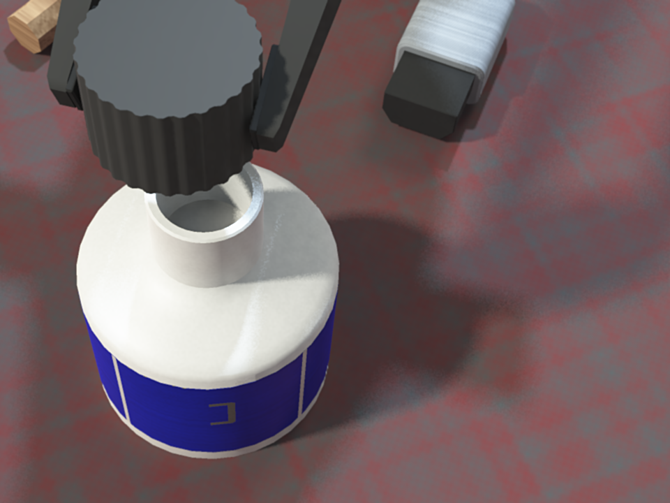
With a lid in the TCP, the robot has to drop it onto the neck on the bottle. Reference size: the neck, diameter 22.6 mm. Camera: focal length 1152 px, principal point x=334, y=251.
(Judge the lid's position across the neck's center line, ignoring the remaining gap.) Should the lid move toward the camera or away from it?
away
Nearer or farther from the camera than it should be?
nearer
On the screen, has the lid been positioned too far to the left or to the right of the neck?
It has been positioned too far to the left.
